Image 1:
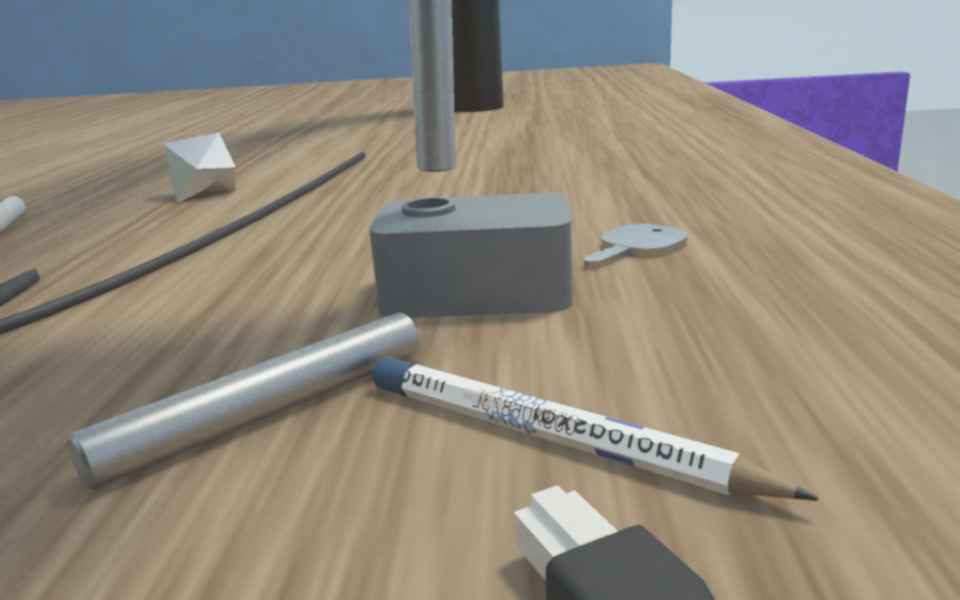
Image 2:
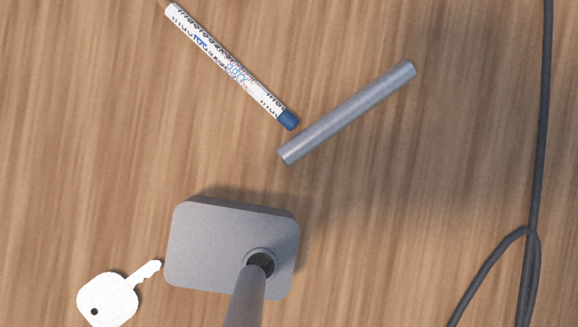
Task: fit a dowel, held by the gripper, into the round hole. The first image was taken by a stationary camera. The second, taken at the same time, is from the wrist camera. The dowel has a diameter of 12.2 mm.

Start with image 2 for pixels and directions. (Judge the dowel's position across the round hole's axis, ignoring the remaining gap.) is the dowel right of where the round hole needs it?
no
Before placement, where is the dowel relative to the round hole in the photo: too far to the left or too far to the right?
It's too far to the left.
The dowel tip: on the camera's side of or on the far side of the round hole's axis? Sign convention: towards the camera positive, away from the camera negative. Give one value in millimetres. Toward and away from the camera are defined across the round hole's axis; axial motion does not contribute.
-1.9
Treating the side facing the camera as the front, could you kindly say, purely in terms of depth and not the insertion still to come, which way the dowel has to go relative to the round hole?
Toward the front
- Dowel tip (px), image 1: [436, 168]
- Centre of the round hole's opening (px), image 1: [428, 203]
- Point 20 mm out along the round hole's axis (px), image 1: [422, 139]
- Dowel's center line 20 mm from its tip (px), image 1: [433, 103]
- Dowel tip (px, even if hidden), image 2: [252, 277]
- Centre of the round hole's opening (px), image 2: [260, 266]
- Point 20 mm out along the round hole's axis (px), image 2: [260, 280]
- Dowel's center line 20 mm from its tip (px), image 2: [248, 294]
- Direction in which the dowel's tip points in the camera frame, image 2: [-0.03, -0.04, 1.00]
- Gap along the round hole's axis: 10.3 mm
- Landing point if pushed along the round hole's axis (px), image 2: [252, 270]
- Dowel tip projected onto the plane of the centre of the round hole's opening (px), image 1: [438, 200]
